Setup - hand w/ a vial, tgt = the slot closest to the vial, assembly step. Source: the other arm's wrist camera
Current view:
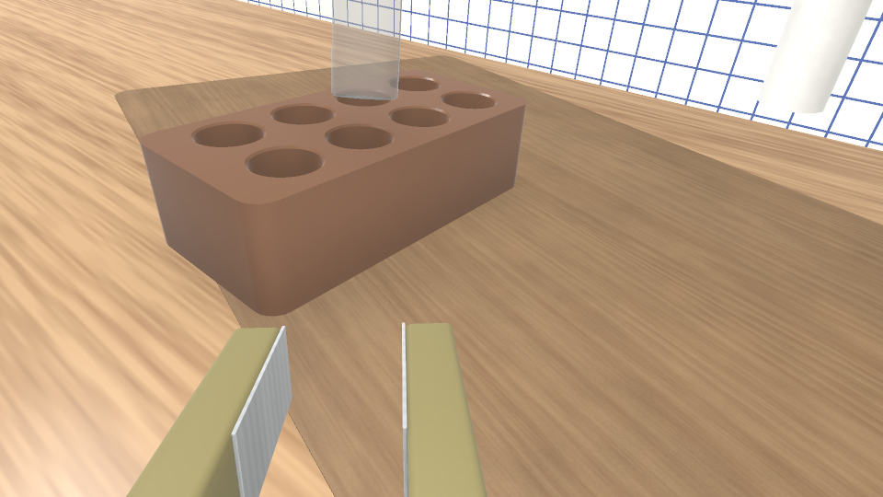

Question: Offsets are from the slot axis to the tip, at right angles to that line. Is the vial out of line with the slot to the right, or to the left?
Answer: right

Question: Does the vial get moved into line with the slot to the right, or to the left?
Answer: left

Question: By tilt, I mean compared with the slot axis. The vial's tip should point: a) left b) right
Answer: b

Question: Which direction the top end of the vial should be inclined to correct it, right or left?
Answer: It should be inclined to the left.

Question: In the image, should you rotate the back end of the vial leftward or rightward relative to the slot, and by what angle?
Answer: Leftward, 3°

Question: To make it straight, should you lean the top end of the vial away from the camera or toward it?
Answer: toward

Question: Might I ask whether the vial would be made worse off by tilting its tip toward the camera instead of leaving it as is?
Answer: Yes
